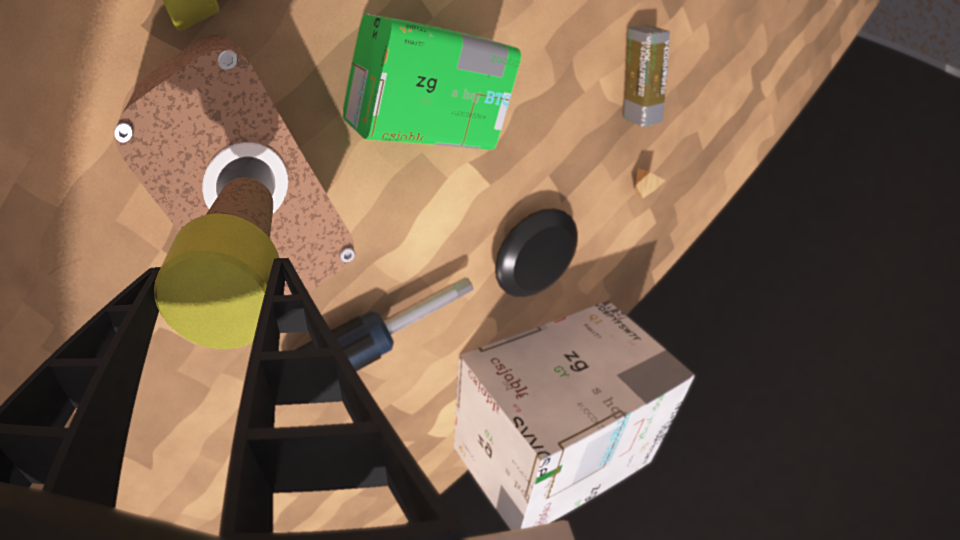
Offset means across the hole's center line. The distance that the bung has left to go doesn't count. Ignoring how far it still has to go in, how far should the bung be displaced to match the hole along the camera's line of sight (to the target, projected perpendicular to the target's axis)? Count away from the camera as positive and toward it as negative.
+4.7 mm
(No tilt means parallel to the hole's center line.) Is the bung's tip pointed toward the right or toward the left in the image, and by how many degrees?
Toward the right, 18°
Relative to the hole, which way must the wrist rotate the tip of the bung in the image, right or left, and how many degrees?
Left, 18 degrees
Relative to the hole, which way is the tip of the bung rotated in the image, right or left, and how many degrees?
Right, 18 degrees
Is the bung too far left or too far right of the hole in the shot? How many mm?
Left, 1.4 mm
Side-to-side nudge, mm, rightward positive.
1.4 mm
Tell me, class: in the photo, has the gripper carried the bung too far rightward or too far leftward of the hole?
It has carried it too far leftward.
